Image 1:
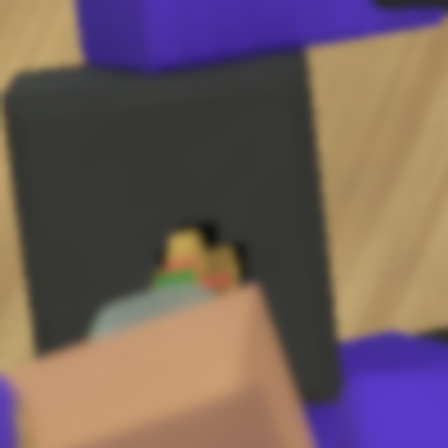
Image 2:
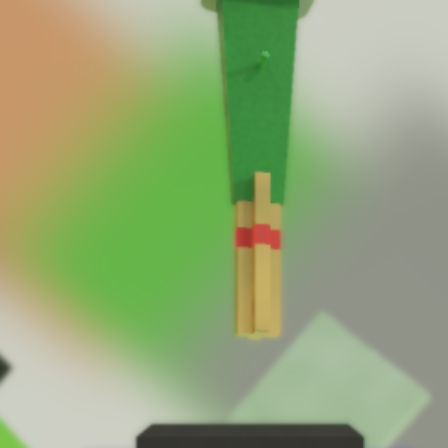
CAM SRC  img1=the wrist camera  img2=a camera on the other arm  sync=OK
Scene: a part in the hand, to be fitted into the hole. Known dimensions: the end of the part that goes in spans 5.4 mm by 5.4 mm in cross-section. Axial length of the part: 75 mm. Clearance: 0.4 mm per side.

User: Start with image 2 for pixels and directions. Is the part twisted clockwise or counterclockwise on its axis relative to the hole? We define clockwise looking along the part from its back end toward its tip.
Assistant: Counterclockwise

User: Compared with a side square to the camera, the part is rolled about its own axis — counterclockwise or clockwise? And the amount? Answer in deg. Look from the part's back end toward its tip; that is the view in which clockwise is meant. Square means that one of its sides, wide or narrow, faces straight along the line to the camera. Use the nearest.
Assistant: Counterclockwise, 13 degrees

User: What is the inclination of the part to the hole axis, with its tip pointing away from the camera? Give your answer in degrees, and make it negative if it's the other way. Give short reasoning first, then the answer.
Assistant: Tip at [257, 335]
30 mm back along its center line: [257, 92]
If it were straight, that would be at [257, 92]
The difference has a component of 0.0 px farther from the camera
At about 3.64 px/mm, that's 0.0 / 3.64 = 0.0 mm
Its back end leans asin(0.0 / 30) = 0° that way
Answer: 0
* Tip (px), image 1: [196, 269]
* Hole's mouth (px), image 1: [202, 266]
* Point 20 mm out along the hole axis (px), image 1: [199, 322]
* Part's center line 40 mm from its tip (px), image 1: [187, 405]
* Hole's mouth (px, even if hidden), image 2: [241, 429]
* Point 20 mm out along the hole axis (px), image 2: [241, 266]
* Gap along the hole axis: 11.5 mm
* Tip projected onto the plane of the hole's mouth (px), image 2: [257, 429]
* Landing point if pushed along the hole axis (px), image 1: [198, 240]

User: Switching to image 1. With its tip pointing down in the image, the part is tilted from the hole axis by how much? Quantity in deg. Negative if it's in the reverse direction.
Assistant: 0
